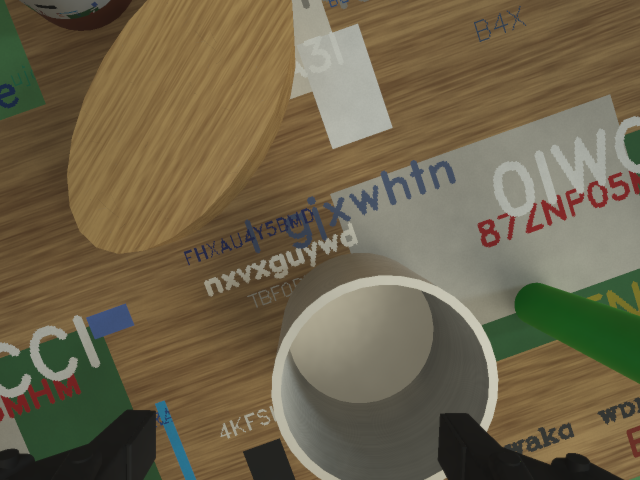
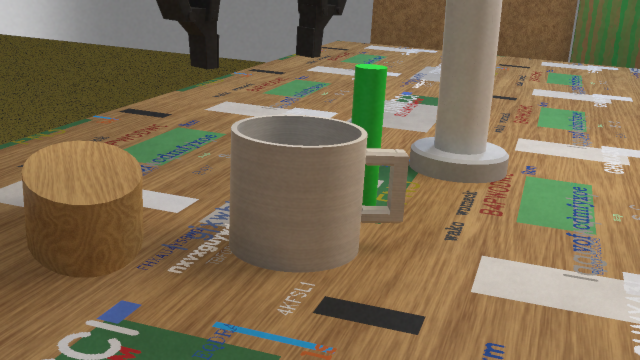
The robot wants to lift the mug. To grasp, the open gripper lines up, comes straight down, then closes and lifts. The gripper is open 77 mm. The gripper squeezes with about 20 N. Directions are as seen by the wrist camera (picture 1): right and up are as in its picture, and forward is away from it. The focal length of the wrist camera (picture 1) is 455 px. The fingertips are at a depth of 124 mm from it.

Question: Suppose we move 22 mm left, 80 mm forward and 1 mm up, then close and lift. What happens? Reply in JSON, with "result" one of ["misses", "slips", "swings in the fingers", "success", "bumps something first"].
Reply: {"result": "success"}

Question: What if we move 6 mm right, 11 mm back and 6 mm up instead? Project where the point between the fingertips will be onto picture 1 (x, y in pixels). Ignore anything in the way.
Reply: [322, 431]

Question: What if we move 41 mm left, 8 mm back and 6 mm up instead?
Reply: [136, 427]

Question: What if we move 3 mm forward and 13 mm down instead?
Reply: [299, 475]

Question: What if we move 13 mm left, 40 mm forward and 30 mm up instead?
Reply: [269, 305]
